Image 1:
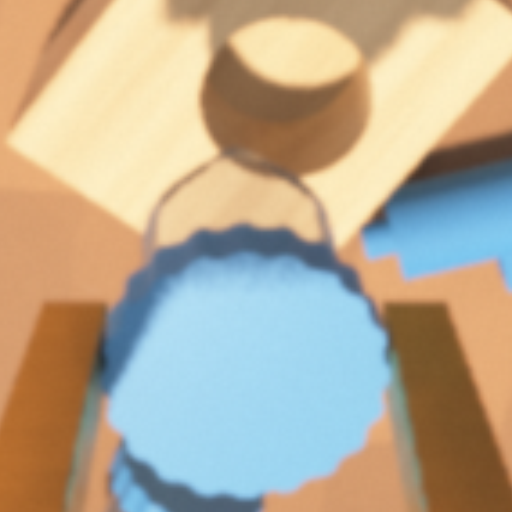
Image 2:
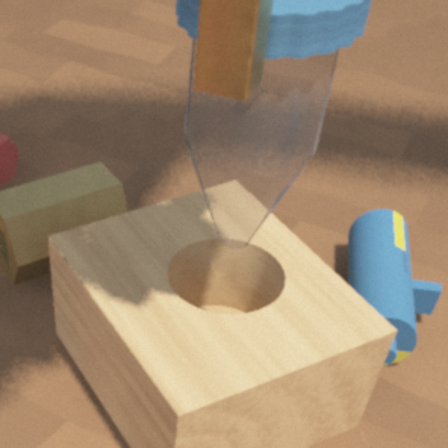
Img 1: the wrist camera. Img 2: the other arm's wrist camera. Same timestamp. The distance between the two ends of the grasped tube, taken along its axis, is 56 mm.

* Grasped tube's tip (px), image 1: (233, 165)
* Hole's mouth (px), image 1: (286, 101)
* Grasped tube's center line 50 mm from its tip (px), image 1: (244, 349)
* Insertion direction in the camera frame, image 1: [-0.01, -0.29, 0.96]
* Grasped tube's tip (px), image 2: (234, 240)
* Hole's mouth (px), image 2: (226, 274)
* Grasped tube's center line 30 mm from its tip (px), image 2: (253, 117)
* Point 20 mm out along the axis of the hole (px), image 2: (235, 209)
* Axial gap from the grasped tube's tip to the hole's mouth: 19 mm
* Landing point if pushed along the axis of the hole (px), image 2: (224, 299)
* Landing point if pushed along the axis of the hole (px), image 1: (233, 118)
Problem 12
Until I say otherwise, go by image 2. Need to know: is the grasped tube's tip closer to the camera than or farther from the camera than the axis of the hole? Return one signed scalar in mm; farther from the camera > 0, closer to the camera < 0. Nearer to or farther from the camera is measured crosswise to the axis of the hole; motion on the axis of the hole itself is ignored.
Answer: -10
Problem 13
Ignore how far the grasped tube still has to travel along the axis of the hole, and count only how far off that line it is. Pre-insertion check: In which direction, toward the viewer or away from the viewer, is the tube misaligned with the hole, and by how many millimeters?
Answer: Toward the viewer, 10 mm
